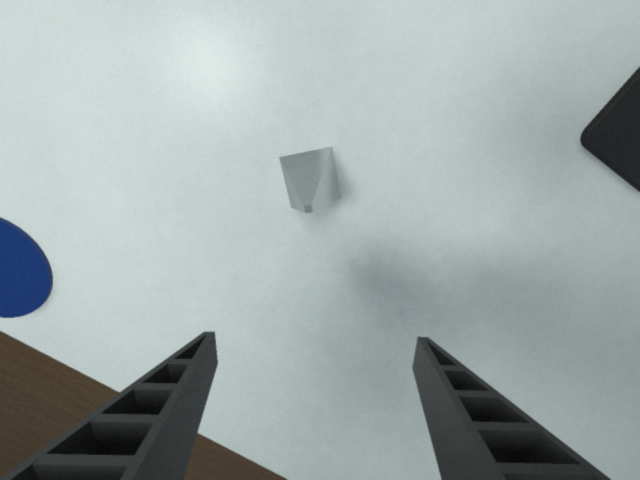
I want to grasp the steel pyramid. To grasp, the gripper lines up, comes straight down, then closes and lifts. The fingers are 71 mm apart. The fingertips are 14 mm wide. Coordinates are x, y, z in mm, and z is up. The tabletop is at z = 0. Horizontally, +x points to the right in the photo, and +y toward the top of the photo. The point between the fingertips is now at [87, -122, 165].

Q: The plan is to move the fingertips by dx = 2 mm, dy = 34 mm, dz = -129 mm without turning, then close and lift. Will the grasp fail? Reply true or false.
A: false

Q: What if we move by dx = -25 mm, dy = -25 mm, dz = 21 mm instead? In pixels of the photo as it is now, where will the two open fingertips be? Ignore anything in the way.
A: [131, 452] and [347, 456]

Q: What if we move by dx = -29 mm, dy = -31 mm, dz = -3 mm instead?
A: [154, 404] and [333, 408]

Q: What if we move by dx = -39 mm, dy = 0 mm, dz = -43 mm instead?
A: [156, 286] and [309, 291]

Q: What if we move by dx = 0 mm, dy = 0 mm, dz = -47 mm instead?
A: [242, 282] and [390, 286]

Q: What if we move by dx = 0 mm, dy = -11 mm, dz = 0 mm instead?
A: [219, 371] and [411, 376]

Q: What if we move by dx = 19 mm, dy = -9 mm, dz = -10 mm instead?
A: [274, 349] and [453, 353]

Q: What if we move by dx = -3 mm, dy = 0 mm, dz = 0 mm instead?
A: [208, 347] and [407, 352]

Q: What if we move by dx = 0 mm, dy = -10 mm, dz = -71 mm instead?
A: [252, 276] and [381, 280]
